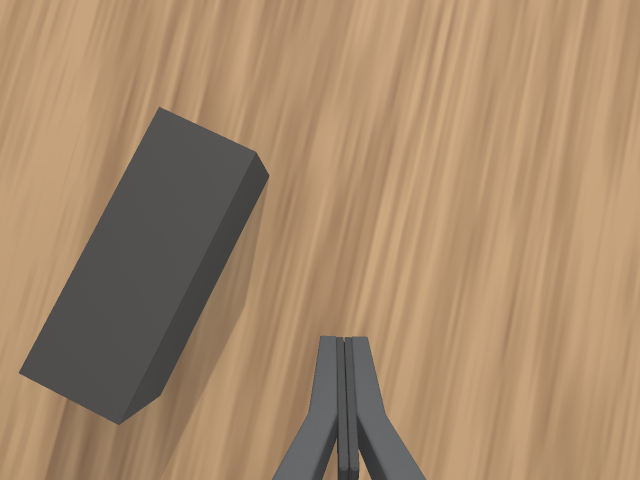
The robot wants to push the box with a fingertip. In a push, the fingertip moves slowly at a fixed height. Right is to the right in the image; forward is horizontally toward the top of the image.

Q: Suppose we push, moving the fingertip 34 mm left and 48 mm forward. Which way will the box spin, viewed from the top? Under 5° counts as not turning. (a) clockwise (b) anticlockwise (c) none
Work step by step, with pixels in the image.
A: The push goes from (343, 349) to (219, 173).
In the image, it goes mostly up.
The center of mass is at (159, 262). Projected to the push's height, it's at (166, 262).
The push's line passes right of the center of mass.
Pushing up, right of the center of mass, turns it counterclockwise.
Answer: b

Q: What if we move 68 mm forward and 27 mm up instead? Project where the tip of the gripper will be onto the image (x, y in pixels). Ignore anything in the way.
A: (346, 48)
